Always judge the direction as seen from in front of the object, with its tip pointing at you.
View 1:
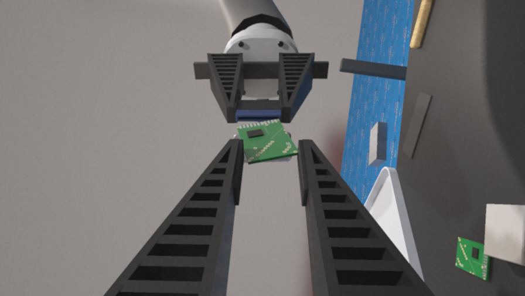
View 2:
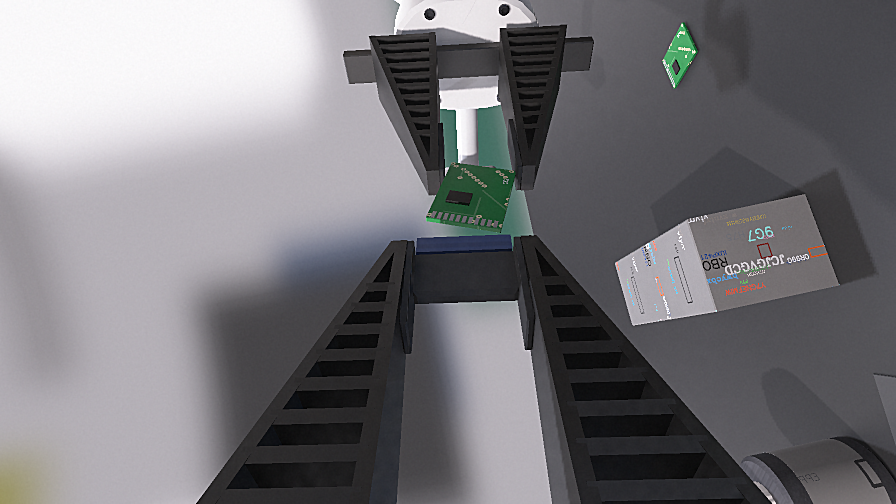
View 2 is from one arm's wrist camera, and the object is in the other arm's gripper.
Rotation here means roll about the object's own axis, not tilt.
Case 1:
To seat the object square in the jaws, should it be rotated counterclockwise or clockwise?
Counterclockwise
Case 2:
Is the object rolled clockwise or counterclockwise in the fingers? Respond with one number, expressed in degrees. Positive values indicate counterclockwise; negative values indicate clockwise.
-4
